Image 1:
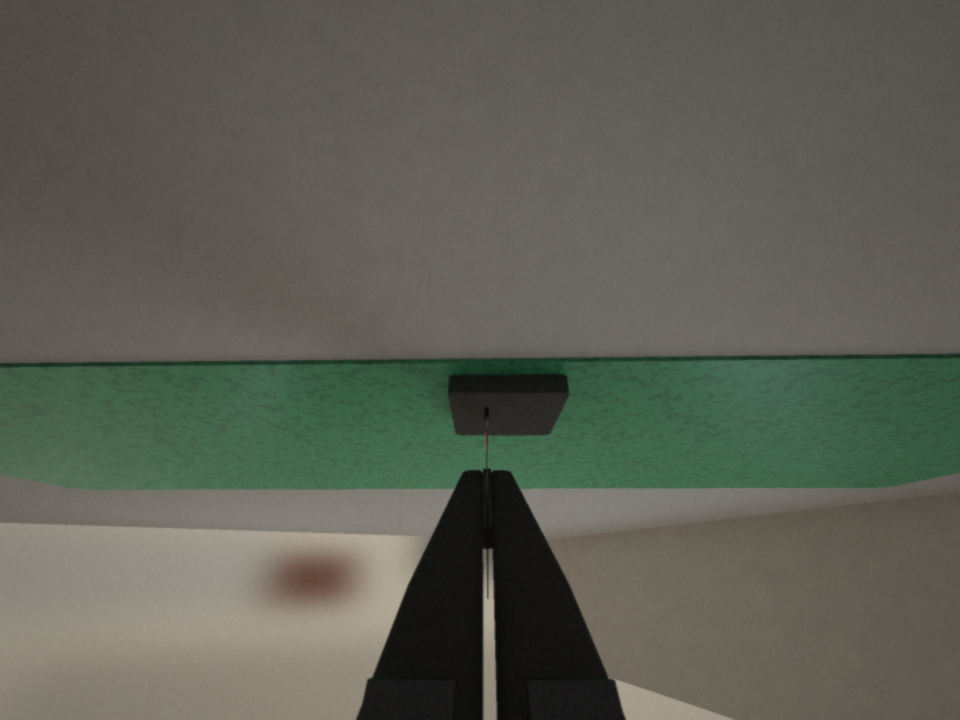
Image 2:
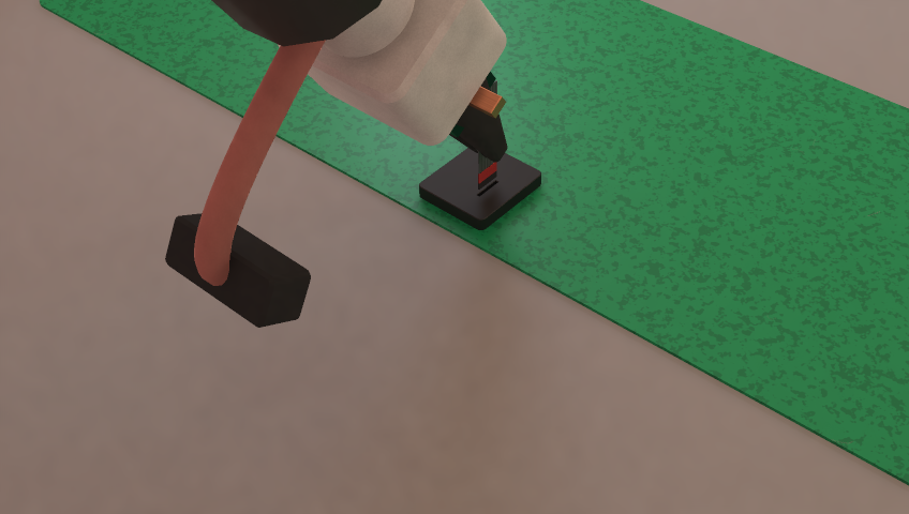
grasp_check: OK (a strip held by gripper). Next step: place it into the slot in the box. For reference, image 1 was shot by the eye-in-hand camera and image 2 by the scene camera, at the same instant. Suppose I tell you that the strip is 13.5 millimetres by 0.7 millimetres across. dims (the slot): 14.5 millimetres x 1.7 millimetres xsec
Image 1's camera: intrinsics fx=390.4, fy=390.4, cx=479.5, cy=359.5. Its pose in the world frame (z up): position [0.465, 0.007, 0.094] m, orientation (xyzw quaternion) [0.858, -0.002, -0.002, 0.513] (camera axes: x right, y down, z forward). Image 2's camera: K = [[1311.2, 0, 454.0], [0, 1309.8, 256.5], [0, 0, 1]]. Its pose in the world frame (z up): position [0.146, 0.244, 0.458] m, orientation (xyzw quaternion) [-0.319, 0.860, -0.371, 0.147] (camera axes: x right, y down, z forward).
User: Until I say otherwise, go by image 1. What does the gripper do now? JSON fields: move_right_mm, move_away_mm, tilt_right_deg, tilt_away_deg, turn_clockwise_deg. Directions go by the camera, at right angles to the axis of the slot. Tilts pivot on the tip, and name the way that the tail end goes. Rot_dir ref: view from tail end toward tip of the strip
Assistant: {"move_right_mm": 0.0, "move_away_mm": 0.0, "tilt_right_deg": 0, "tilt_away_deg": 0, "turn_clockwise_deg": 0}

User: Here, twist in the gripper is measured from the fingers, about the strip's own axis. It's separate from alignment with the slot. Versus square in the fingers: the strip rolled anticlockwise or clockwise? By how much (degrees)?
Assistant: 0 degrees

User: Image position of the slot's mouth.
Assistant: (486, 414)

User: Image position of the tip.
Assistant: (486, 422)

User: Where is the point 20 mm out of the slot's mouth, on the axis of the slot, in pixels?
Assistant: (486, 465)

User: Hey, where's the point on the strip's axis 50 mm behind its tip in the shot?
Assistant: (487, 569)

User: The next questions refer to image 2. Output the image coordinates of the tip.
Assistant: (487, 182)

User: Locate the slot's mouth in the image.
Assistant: (487, 188)

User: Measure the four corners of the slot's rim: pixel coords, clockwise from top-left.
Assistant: (476, 194), (495, 180), (498, 181), (479, 196)

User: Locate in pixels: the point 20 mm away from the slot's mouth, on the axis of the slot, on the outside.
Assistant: (487, 156)

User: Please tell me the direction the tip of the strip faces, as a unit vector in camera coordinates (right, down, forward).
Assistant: [0.02, 0.73, 0.68]

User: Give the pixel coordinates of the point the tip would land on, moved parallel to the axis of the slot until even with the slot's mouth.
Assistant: (487, 188)

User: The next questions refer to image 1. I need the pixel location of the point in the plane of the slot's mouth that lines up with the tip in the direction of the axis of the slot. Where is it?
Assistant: (486, 414)

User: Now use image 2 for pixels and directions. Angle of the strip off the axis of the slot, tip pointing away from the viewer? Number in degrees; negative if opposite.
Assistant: 0

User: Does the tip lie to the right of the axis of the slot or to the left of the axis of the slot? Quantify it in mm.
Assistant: 0.0 mm

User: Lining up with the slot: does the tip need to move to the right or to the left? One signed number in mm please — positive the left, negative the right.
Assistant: 0.0
